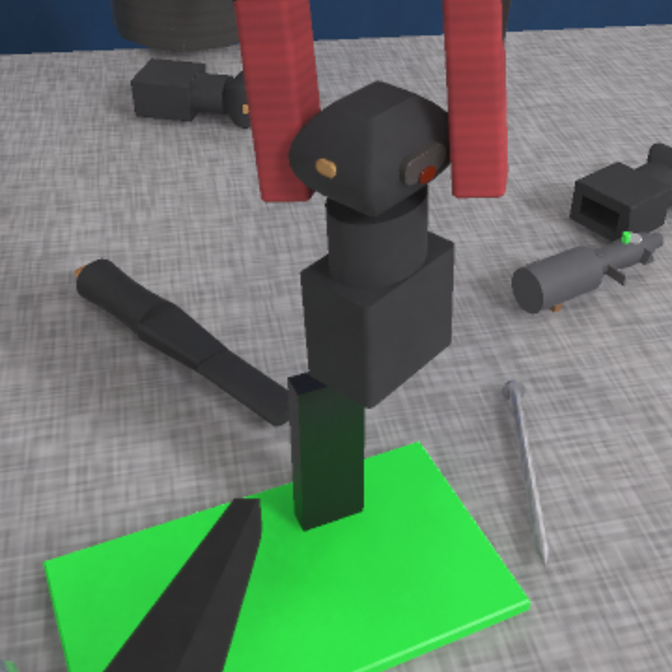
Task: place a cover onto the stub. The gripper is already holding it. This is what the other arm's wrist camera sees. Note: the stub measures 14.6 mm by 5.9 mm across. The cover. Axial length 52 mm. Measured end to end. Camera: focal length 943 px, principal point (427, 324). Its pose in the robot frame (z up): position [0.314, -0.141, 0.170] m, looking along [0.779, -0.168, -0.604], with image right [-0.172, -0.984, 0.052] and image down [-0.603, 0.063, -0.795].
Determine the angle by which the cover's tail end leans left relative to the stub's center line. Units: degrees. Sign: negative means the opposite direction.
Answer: 2.3
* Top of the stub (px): (326, 376)
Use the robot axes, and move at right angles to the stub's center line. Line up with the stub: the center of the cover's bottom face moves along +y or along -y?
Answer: +y
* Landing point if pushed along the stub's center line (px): (379, 412)
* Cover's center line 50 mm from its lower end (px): (375, 110)
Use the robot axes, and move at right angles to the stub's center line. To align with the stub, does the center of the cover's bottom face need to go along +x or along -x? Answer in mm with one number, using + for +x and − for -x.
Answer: 11.7
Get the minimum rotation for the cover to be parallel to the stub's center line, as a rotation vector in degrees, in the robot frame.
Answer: [2, 1, 0]
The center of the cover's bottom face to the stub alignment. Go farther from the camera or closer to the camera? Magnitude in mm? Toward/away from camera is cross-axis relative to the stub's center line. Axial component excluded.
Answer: Farther, 10.6 mm
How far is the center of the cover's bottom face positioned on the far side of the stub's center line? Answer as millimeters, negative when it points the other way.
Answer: -10.6
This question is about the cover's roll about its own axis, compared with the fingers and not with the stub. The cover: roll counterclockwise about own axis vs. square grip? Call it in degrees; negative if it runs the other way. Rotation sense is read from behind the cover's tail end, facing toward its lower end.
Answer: -32.3
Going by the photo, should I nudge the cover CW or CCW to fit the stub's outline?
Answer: Nudge it 24.8° CW.
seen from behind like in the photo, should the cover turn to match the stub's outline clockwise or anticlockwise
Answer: clockwise
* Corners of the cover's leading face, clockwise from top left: (306, 374), (391, 311), (453, 342), (370, 411)
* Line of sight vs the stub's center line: 49.5°
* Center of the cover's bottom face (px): (381, 358)
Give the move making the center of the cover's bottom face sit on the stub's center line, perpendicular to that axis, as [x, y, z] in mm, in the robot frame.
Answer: [11.7, 9.3, 0.0]
